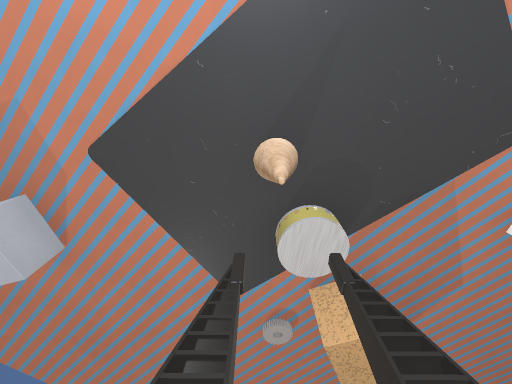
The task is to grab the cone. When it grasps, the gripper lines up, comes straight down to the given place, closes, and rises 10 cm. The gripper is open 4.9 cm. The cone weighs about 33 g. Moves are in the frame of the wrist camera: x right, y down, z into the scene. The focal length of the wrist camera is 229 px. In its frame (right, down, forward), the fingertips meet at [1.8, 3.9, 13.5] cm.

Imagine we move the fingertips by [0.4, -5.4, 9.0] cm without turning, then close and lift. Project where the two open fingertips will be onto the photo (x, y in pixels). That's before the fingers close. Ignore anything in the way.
[253, 176] and [303, 176]

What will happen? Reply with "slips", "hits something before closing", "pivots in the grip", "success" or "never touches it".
success

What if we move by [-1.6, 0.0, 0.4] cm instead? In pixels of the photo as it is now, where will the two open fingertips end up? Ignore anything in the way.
[219, 256] and [300, 256]

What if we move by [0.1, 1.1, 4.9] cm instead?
[249, 253] and [310, 254]
